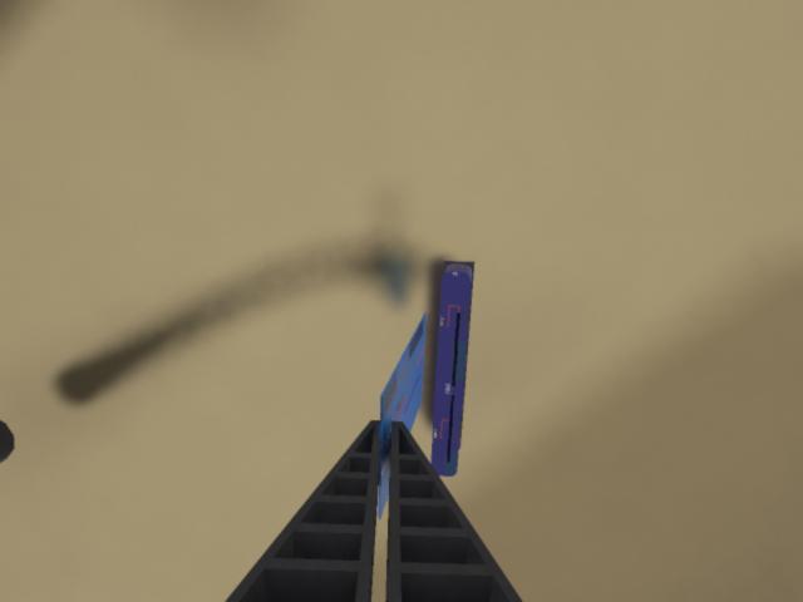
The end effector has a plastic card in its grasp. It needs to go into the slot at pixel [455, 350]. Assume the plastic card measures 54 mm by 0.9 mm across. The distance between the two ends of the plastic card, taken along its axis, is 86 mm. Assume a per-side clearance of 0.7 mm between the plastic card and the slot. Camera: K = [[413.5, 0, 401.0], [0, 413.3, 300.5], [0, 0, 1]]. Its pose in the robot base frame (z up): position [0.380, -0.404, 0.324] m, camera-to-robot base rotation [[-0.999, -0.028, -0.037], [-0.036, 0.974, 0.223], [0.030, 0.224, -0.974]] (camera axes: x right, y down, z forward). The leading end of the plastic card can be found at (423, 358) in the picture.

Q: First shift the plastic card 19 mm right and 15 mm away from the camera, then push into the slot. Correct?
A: Not yet. Swing the plastic card's back end 2° right and 6° towards the camera, pivoting on its tip. Then make that move, and push it straight in.

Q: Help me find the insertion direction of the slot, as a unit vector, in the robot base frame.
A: [-0.20, 0.00, -0.98]

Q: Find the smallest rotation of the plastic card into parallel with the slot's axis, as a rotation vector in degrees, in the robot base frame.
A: [6, -3, -1]

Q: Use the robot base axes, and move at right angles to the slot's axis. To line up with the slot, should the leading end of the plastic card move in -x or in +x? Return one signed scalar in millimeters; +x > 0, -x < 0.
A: -16

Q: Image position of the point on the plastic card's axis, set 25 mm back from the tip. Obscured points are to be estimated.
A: (414, 380)

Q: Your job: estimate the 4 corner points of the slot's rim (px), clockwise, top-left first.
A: (456, 313), (459, 313), (454, 386), (451, 386)

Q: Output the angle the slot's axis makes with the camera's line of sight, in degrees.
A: 19

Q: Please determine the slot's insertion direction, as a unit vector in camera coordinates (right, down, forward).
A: [0.17, -0.21, 0.96]

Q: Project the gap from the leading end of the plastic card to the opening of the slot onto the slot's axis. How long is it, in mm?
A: Can't tell exactly at this size: roughly 58 to 89 mm. A closer look would help.

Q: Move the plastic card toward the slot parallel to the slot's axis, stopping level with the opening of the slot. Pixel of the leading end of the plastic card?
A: (434, 325)

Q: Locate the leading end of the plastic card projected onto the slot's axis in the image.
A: (450, 390)
